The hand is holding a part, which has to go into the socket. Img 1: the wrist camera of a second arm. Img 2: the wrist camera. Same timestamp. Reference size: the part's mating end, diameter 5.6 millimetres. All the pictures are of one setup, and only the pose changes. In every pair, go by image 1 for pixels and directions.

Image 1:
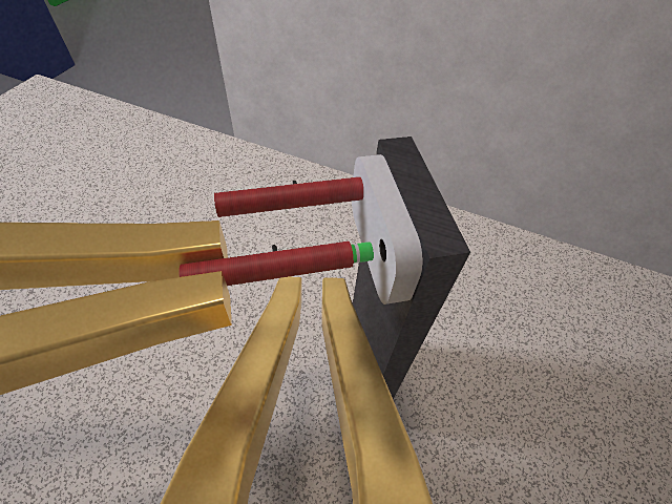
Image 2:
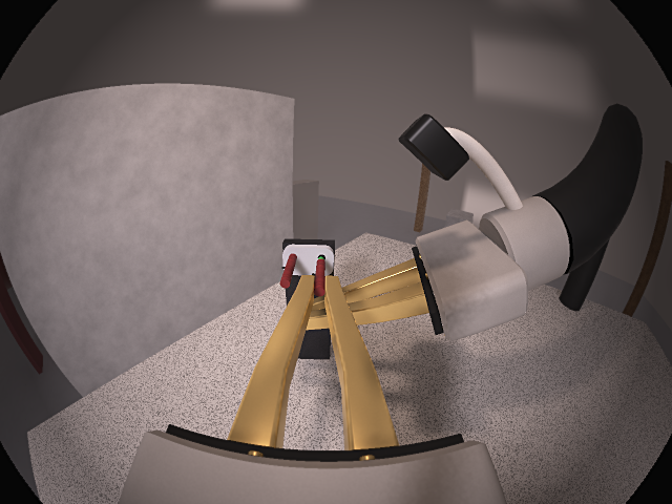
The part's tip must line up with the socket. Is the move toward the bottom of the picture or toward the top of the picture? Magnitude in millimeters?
Down, 0.3 mm
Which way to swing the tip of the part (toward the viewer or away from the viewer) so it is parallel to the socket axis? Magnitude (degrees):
0°
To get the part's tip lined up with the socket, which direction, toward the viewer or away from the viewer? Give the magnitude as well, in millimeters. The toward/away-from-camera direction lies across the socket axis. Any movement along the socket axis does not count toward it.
Toward, 0.2 mm
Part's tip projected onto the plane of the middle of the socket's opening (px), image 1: (382, 249)

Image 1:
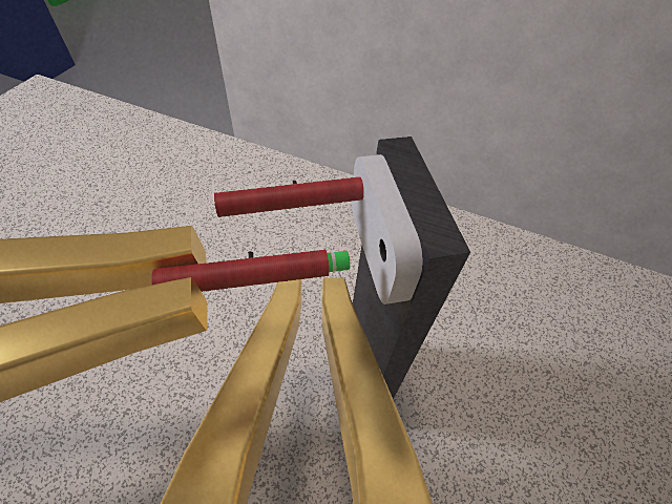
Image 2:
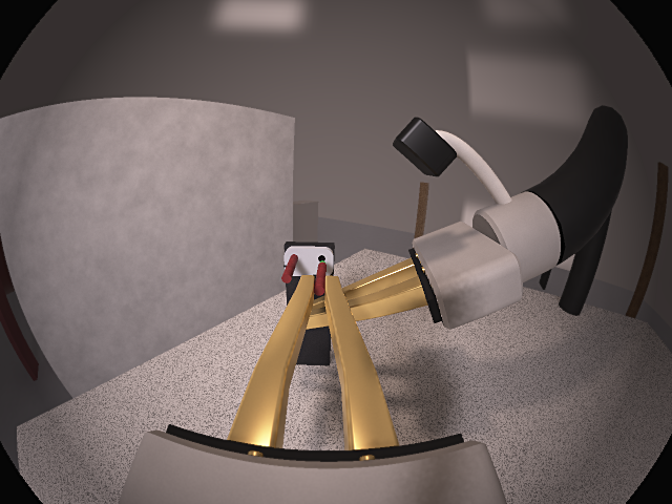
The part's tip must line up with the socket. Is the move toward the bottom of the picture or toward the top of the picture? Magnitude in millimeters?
Up, 1.4 mm
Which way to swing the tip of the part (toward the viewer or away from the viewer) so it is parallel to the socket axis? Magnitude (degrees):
Away, 1°
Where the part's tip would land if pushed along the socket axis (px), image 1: (383, 255)

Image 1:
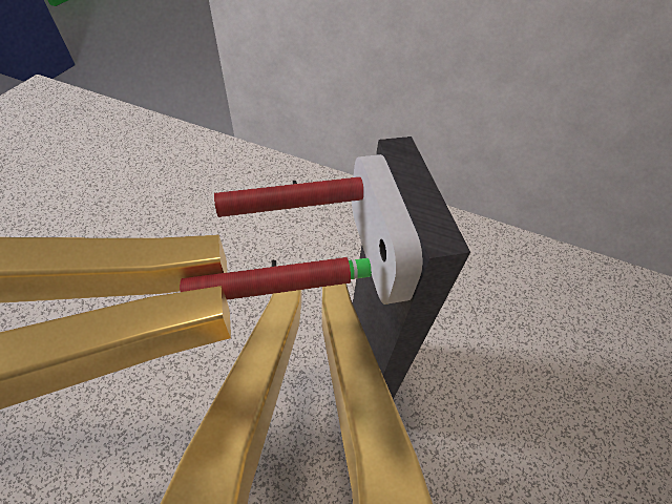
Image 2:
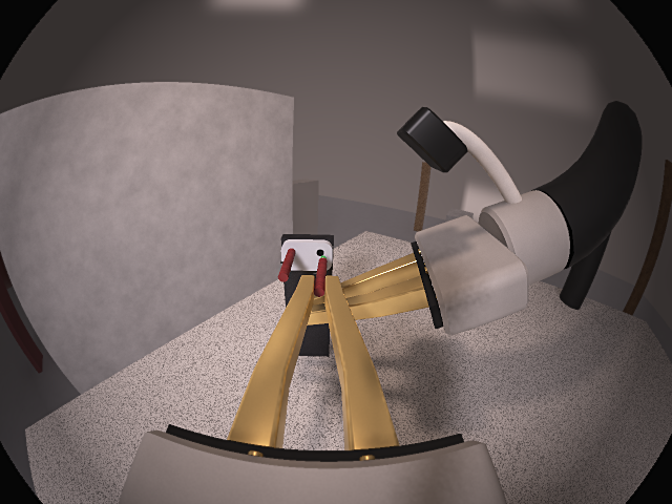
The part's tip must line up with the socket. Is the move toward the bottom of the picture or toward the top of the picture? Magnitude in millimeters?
Up, 4.3 mm
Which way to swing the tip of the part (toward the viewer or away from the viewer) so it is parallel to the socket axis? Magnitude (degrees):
Away, 3°
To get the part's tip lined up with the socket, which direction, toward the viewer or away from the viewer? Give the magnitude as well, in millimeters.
Toward, 1.0 mm
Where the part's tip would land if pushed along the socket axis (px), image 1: (384, 265)
